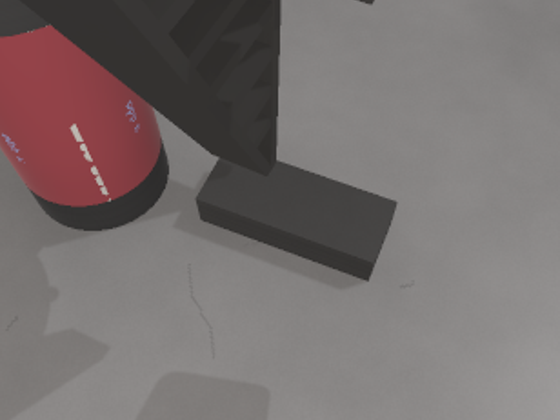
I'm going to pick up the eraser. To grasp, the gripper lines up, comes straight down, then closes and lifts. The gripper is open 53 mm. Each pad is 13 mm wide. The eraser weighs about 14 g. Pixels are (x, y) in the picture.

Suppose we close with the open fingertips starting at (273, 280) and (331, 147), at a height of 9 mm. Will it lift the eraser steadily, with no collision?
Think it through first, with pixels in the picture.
Way in: clear.
The fingers overlap it by 4 mm from their tips.
Width at the pads: 23 mm
Once gripped, the pads press on it head-on.
Weight: about 14 g
Center of mass: (296, 211), 3 mm horizontally from the middle of where it's gripped
The pads can hold that.
Answer: Yes.
